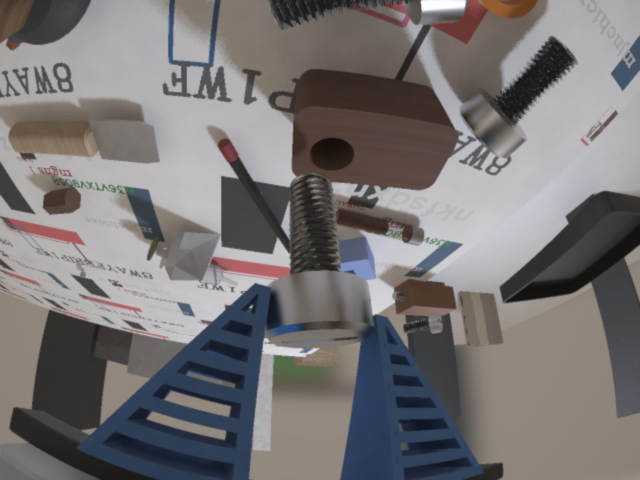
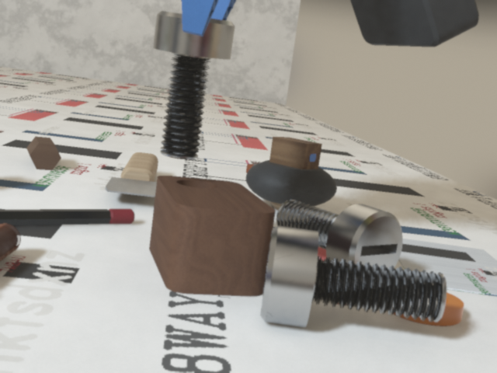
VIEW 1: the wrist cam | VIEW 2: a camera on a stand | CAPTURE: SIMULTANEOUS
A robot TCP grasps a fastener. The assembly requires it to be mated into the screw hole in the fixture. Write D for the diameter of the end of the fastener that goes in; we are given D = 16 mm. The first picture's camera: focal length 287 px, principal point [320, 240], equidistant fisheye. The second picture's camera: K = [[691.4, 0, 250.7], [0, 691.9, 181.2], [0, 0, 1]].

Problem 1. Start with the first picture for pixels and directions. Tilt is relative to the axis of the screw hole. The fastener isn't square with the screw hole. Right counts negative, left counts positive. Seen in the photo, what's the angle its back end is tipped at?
-4°

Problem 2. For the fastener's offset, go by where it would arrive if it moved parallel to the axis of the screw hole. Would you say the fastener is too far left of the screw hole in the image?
Yes

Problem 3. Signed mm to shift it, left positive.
-8 mm

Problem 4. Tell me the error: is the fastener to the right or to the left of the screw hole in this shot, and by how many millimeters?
To the left, 8 millimeters

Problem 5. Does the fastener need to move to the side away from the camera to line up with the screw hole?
No

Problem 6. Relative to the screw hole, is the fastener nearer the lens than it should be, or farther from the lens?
Farther
